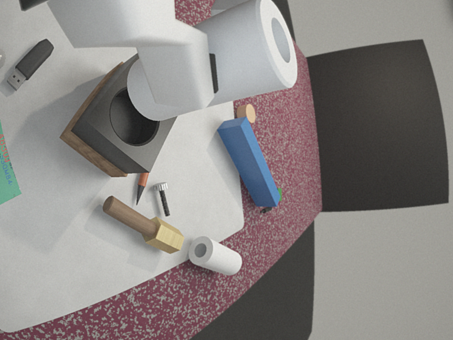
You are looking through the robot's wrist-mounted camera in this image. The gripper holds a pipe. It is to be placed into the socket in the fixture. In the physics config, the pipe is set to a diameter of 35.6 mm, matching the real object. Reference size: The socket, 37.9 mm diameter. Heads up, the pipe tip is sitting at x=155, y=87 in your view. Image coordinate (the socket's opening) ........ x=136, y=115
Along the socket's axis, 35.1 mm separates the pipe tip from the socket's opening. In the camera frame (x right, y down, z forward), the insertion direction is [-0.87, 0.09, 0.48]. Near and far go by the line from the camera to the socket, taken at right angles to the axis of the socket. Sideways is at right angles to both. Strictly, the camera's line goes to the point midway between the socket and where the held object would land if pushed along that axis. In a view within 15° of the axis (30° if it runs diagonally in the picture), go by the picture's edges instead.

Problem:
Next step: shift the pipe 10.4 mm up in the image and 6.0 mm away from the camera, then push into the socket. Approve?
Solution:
No. That move goes the wrong way. Move the pipe 10.4 mm down in the image and 6.0 mm away from the camera. Then guide it straight in.
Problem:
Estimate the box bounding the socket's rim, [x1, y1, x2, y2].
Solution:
[111, 87, 158, 144]
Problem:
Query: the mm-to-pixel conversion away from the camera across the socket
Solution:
1.2
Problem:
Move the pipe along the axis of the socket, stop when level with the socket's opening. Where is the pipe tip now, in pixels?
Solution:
x=123, y=103
